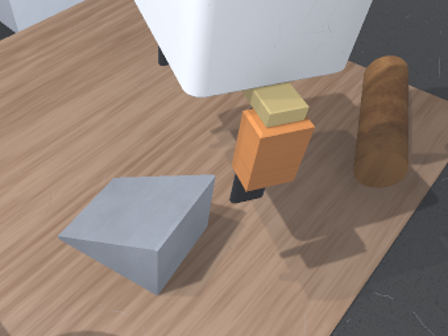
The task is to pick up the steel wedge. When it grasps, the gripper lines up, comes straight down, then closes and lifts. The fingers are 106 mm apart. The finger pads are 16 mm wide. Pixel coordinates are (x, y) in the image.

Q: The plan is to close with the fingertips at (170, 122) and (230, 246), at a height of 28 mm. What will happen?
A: It slips out of the fingers as they lift.
